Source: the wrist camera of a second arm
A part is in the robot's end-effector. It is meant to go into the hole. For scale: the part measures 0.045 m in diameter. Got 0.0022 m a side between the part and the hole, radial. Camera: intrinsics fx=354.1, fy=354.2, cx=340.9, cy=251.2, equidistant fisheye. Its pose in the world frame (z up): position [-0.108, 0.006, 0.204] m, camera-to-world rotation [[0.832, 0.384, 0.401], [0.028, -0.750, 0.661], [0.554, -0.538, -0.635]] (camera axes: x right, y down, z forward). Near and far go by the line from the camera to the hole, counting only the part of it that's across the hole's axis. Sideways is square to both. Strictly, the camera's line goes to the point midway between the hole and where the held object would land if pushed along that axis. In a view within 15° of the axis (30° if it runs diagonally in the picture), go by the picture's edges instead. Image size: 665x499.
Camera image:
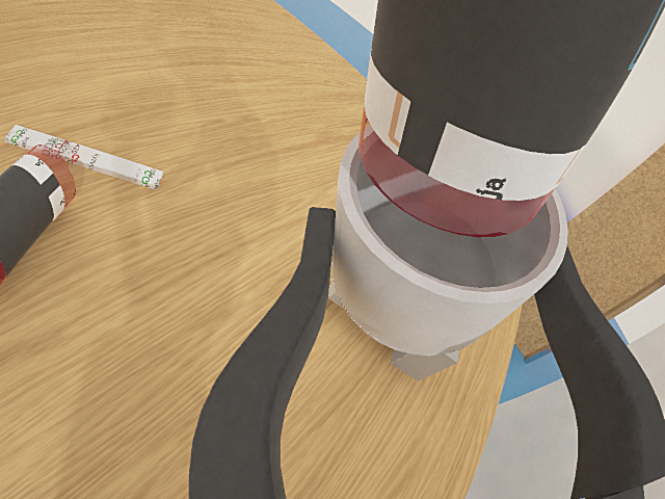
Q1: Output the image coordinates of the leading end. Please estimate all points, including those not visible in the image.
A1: [453, 162]

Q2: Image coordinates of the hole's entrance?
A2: [463, 187]

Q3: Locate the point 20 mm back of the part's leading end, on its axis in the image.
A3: [481, 92]

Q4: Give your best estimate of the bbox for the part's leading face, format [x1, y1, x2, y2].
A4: [366, 110, 530, 234]

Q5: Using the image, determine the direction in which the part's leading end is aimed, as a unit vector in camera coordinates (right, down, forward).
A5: [-0.07, 0.53, 0.85]

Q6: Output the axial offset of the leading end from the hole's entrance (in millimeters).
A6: 3

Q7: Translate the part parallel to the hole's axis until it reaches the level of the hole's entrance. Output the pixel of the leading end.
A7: [449, 170]

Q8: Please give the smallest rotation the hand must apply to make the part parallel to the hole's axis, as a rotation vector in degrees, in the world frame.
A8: [1, 0, 0]

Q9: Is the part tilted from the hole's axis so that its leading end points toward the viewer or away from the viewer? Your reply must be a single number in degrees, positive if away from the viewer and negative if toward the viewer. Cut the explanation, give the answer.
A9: -1

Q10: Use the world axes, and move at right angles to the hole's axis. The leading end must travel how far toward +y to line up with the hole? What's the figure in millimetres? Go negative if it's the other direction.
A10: -5

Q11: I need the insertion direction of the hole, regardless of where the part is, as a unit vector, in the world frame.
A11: [0.49, 0.18, -0.85]

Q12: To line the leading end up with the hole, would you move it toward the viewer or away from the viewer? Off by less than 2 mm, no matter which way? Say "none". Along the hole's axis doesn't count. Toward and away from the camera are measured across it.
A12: toward

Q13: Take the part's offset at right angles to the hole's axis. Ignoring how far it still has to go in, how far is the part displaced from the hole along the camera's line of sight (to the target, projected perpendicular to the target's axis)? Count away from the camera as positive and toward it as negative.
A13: +3 mm

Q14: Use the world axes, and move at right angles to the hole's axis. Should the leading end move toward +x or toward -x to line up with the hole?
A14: +x
